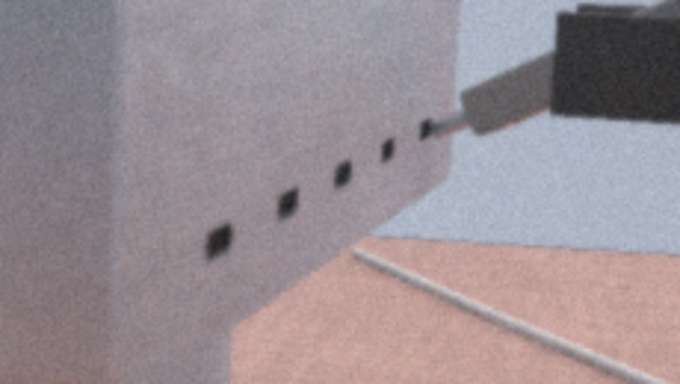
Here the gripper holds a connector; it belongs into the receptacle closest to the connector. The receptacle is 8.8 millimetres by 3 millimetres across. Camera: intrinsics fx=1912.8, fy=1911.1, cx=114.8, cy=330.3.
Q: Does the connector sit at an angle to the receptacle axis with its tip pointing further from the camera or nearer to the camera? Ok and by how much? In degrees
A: 23.4° further
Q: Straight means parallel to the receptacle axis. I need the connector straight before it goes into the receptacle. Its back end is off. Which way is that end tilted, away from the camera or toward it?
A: Toward the camera.
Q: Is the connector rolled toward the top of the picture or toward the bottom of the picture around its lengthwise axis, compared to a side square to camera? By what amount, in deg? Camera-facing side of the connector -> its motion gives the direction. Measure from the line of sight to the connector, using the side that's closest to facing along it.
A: 3.2° up
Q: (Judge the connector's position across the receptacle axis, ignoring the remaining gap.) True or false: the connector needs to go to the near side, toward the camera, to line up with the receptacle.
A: True
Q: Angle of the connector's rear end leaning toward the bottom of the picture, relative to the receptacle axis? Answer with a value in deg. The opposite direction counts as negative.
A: -23.2
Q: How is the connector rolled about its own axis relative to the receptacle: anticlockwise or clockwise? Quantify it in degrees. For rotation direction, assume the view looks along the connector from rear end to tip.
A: 0.0°
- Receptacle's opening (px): (425, 129)
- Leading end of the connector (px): (442, 128)
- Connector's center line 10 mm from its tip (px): (500, 102)
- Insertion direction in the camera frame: [-0.94, -0.09, 0.33]
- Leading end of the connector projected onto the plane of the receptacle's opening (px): (431, 127)
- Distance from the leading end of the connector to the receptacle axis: 4.4 mm
